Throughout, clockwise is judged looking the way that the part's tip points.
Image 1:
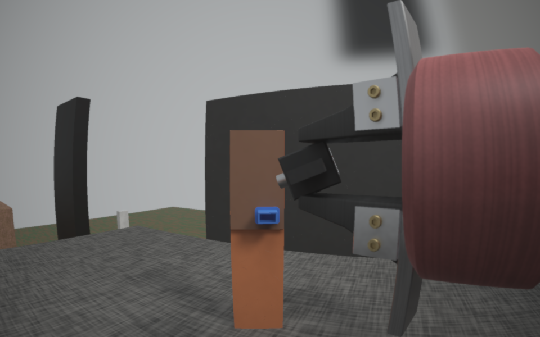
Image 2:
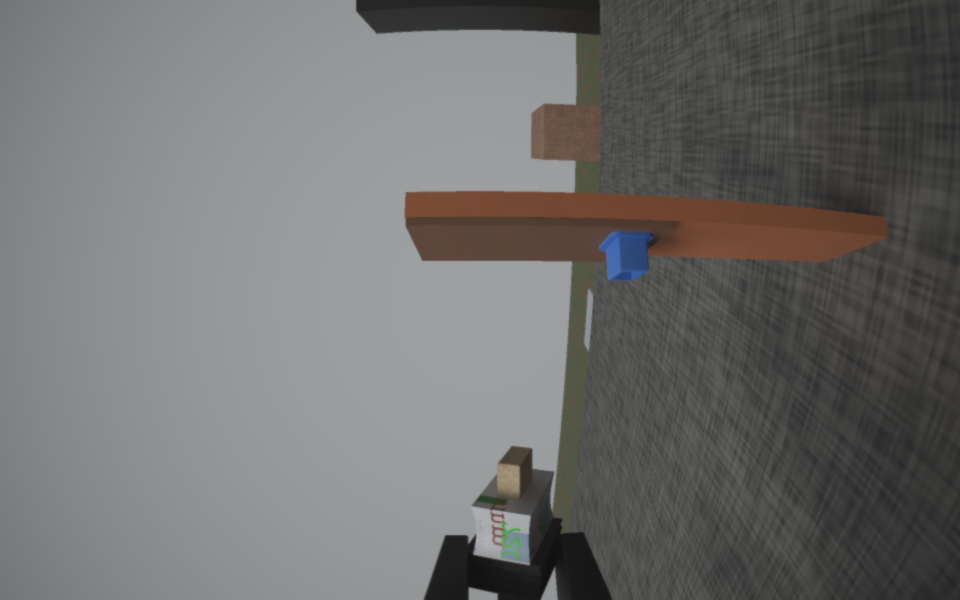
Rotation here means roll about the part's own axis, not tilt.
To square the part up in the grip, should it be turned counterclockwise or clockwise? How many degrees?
clockwise, 21°
